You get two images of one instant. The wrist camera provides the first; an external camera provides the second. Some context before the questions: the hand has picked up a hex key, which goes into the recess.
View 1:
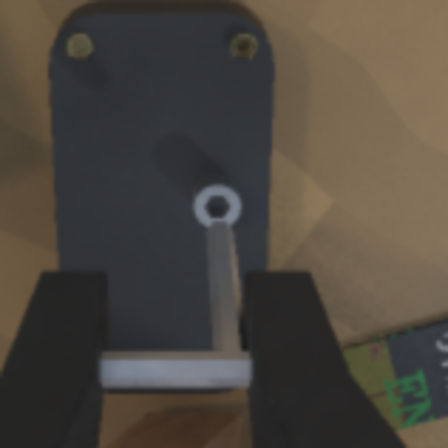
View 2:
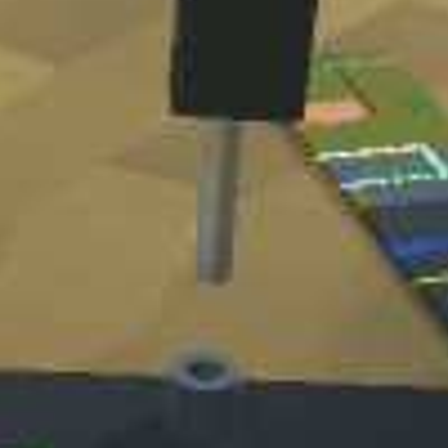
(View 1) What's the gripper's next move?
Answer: It's lined up and straight, so push it straight in.
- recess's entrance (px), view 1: (217, 207)
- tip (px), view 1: (219, 231)
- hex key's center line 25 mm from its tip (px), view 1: (225, 294)
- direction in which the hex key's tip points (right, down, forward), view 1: [0.00, -0.44, 0.90]
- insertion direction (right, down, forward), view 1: [0.00, -0.45, 0.89]
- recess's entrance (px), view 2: (204, 370)
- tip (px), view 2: (211, 277)
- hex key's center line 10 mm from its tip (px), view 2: (217, 191)
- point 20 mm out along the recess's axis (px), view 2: (217, 202)
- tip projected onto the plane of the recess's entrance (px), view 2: (204, 370)
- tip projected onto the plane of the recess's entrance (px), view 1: (217, 207)
